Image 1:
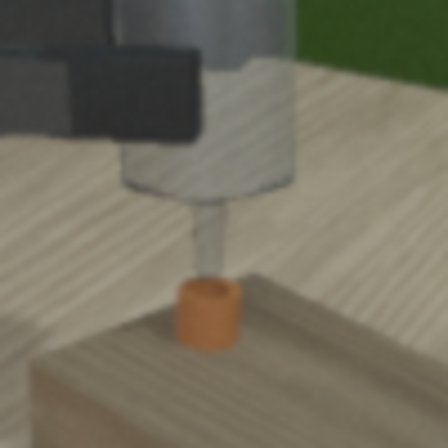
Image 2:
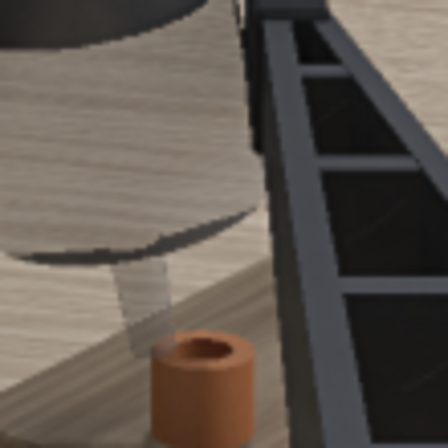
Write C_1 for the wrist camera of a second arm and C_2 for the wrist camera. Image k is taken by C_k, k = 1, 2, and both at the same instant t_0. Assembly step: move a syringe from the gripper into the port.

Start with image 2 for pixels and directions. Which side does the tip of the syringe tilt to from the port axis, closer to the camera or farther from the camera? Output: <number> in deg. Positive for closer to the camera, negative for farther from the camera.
-5.1
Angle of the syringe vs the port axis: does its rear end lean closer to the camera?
yes
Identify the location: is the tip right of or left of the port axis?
left
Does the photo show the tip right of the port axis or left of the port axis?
left
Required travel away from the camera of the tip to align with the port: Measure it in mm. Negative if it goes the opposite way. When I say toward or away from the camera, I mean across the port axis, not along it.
0.8
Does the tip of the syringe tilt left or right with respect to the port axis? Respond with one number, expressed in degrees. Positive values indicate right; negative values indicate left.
9.6
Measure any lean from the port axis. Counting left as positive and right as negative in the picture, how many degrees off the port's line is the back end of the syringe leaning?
9.6°
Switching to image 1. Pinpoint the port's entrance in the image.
[209, 289]
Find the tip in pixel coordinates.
[209, 273]
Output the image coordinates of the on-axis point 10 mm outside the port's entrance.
[212, 218]
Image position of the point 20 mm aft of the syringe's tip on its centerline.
[206, 122]
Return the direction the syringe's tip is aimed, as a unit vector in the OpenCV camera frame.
[0.01, 0.97, 0.26]
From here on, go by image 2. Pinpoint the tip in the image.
[154, 348]
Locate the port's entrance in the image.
[202, 349]
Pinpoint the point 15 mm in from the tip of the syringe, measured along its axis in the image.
[121, 173]
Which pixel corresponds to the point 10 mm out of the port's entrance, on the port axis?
[203, 228]
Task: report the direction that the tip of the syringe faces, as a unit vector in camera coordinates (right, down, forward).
[0.17, 0.96, 0.22]
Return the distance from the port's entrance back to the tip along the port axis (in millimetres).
0.5
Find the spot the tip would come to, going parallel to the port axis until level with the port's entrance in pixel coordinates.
[154, 353]
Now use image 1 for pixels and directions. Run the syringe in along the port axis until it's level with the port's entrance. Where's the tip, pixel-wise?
[209, 276]
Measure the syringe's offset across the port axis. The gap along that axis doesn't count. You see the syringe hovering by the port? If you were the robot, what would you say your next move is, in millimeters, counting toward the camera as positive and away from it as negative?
+4.0 mm
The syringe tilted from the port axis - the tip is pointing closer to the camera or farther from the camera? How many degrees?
10.4° closer
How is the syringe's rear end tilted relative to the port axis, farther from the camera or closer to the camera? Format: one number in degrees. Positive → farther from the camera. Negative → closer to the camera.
10.4
